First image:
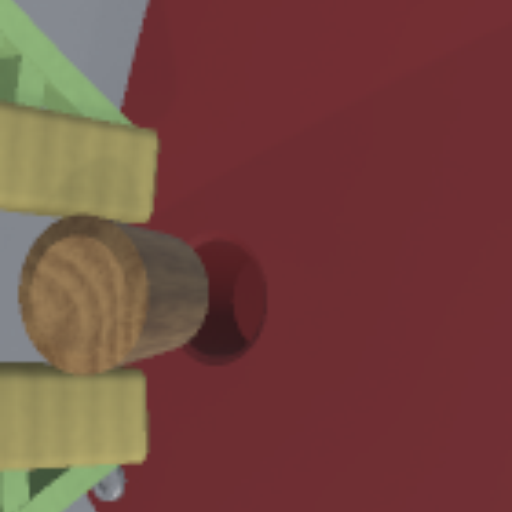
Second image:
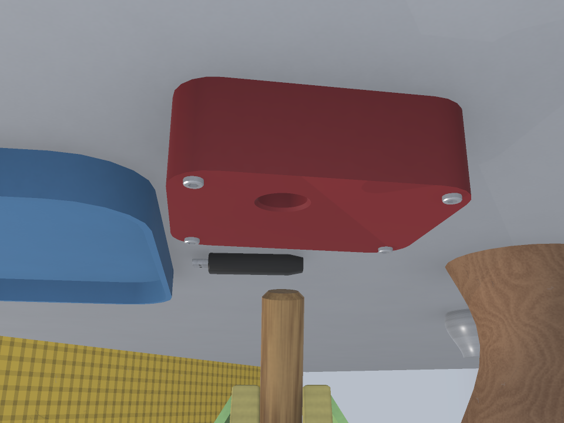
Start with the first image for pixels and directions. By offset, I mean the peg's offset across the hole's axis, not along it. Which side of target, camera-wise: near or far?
Near.
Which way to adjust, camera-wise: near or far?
Far.
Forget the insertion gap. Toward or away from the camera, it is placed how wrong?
Too much toward the camera
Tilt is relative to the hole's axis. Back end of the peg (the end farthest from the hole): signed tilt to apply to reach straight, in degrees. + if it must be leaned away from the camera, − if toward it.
19°
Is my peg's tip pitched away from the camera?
Yes.
